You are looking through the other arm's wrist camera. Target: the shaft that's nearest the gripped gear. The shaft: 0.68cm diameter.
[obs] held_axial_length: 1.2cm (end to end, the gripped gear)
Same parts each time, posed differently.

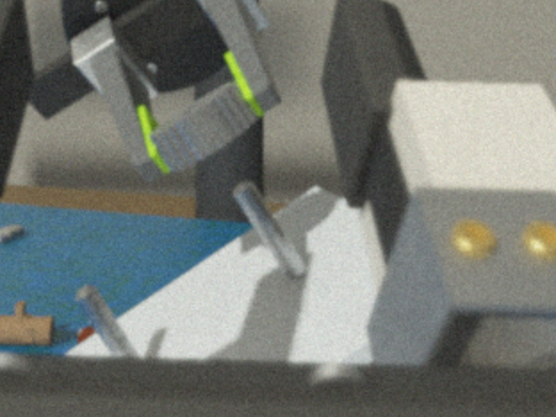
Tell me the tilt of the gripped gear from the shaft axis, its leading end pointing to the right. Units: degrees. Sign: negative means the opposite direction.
0

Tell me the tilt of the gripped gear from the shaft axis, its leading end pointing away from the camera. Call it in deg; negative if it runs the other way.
0

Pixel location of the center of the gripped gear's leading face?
(214, 142)

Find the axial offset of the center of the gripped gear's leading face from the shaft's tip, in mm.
15.1 mm

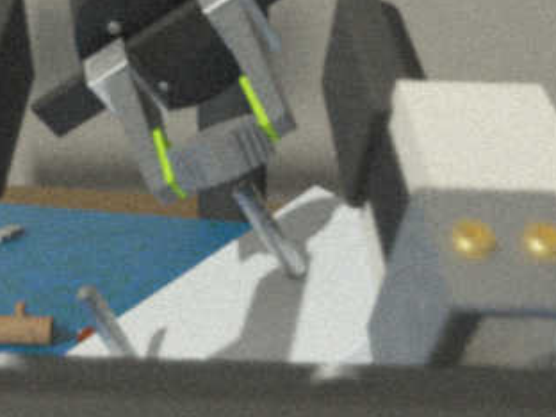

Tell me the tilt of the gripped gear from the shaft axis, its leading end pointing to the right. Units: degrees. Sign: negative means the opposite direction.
-10

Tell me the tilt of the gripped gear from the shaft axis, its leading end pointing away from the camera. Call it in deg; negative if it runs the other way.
-1

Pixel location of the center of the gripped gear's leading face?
(227, 170)

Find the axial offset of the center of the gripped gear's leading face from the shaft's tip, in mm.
5.4 mm

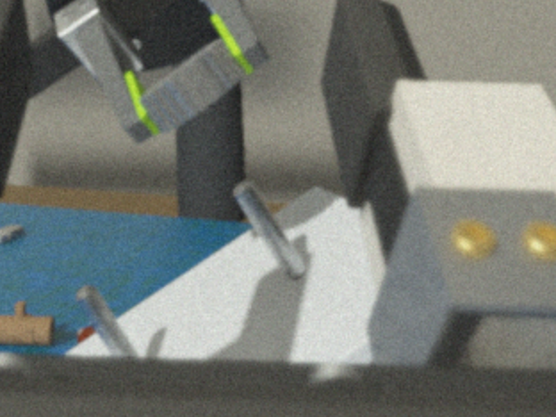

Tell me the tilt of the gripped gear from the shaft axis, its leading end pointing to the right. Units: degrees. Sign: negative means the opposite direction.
4

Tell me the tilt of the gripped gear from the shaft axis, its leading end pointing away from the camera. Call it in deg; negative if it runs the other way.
1

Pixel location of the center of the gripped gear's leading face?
(204, 102)

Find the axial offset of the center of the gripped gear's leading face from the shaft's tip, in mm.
27.3 mm

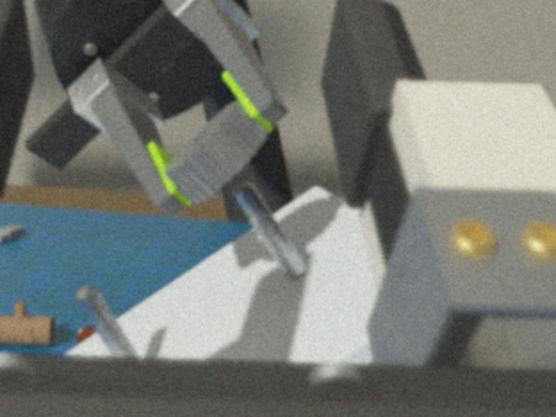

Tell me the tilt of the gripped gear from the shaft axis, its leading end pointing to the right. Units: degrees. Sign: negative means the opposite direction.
12

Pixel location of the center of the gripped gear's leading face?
(230, 166)

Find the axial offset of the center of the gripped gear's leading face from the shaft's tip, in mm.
6.9 mm

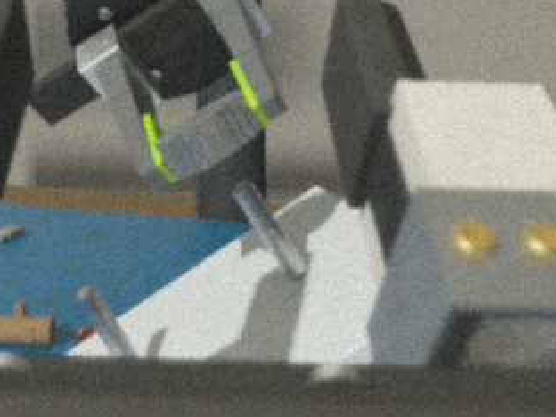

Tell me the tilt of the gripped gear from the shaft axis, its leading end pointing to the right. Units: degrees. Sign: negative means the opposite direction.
0

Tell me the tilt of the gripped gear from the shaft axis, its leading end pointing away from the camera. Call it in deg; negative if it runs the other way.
0

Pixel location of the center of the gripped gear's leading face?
(219, 151)

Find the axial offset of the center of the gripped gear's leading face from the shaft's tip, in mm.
12.0 mm

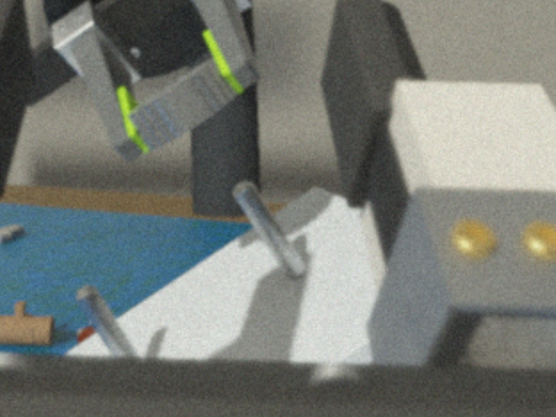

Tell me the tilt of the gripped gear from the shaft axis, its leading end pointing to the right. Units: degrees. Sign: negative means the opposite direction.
1

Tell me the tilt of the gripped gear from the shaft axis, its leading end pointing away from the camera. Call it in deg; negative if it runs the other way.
0

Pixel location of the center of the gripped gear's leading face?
(193, 121)

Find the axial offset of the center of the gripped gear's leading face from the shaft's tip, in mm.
24.2 mm

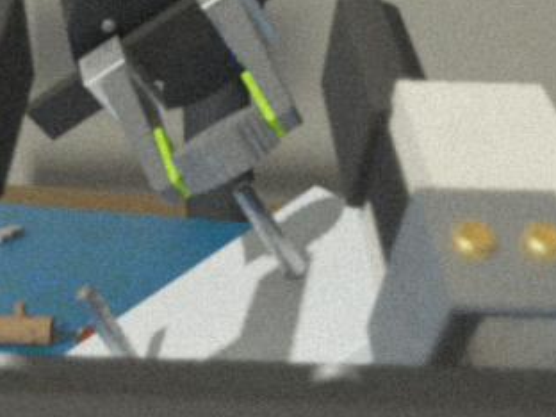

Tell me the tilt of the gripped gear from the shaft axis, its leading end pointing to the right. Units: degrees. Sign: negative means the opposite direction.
-1

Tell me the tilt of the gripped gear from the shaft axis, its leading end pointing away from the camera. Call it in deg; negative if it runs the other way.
-2

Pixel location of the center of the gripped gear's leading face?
(235, 166)

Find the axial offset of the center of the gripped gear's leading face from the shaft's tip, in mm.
6.1 mm

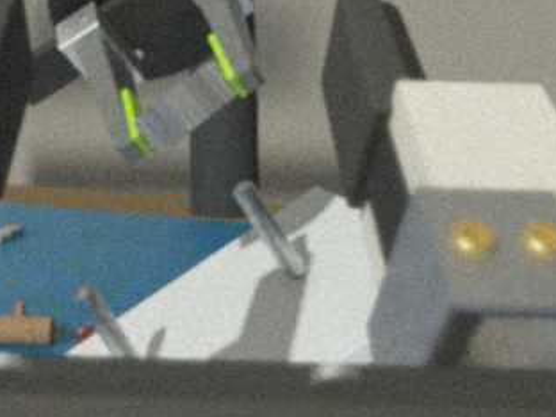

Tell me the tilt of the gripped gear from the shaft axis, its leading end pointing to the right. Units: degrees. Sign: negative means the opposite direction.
6

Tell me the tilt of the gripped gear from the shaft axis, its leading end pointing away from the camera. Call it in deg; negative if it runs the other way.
-7

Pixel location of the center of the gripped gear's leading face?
(199, 124)

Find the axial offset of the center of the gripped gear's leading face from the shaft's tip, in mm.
22.4 mm
